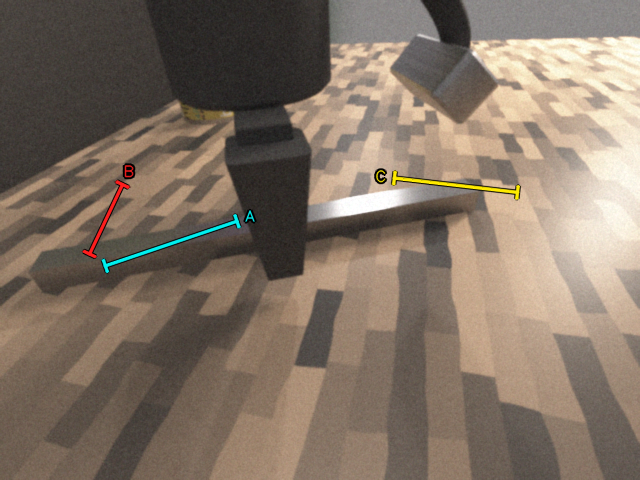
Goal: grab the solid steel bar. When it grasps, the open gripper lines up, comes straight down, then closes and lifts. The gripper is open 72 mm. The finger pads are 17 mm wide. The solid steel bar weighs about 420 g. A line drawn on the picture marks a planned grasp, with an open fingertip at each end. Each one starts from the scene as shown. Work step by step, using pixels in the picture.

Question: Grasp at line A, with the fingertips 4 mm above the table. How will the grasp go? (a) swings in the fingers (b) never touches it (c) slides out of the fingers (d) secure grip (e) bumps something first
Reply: Open fingertips: (105, 265) and (236, 221)
Way in: a finger hits the solid steel bar at (96, 247).
Answer: e

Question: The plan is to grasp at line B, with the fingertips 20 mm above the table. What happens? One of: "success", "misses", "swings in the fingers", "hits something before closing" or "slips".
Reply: Open fingertips: (122, 184) and (89, 254)
Way in: clear.
Between the pads: nothing. They close 7 mm short of it.
Answer: misses
